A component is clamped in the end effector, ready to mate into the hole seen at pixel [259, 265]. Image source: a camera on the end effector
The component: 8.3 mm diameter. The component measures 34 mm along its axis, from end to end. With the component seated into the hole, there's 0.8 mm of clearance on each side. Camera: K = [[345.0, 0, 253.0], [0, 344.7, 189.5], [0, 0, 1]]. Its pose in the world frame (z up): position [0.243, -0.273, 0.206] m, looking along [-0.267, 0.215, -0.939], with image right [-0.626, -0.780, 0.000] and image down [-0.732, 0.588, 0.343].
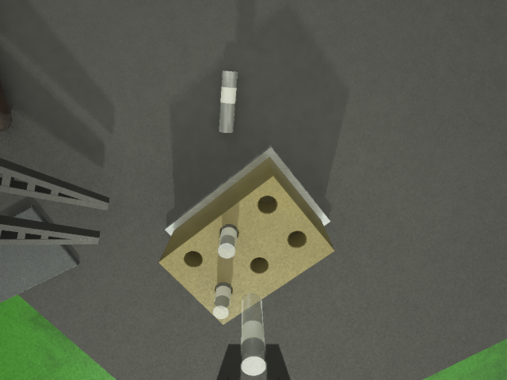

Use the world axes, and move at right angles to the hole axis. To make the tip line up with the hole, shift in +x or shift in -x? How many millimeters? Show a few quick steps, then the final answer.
Move right ≈ 3.8 mm, along [-0.62, -0.79, 0.00]
Move away from the camera ≈ 9.3 mm, along [-0.79, 0.62, 0.00]
x: 3.8 × -0.62 + 9.3 × -0.79 = -9.7 mm
So: -x, 9.7 mm
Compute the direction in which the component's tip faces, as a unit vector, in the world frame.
[0.01, 0.02, -1.00]
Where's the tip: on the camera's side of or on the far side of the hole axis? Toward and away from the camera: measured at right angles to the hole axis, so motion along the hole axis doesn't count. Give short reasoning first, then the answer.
Tip at (251, 300), hole at (259, 265)
Gap along the axis ≈ 41.7 mm
Pushed straight in, it lands at (252, 250)
Its miss has a component of 14.9 px towards the camera
Scale that way ≈ 1.61 px/mm
Offset = 14.9 / 1.61 = 9.3 mm
So: camera's side
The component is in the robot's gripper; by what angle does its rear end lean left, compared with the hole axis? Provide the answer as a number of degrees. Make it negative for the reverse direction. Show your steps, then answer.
Tip at (251, 300)
30 mm back along its center line: (253, 357)
If it were straight, that would be at (251, 357)
The difference has a component of 2.0 px right
At about 2.92 px/mm, that's 2.0 / 2.92 = 0.7 mm
Its rear end leans asin(0.7 / 30) = 1° that way, so its tip points left
So: -1
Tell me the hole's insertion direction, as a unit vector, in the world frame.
[0.00, 0.00, -1.00]
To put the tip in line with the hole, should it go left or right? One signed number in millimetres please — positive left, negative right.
-3.8
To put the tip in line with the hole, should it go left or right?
right
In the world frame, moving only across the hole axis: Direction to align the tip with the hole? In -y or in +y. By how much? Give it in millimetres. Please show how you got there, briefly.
Move right ≈ 3.8 mm, along [-0.62, -0.79, 0.00]
Move away from the camera ≈ 9.3 mm, along [-0.79, 0.62, 0.00]
y: 3.8 × -0.79 + 9.3 × 0.62 = 2.8 mm
So: +y, 2.8 mm
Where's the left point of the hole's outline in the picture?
(250, 265)
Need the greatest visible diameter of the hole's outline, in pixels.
18 px
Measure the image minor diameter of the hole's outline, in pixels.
16 px
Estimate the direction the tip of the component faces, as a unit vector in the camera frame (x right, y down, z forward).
[-0.02, -0.34, 0.94]
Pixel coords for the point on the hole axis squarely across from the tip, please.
(260, 318)
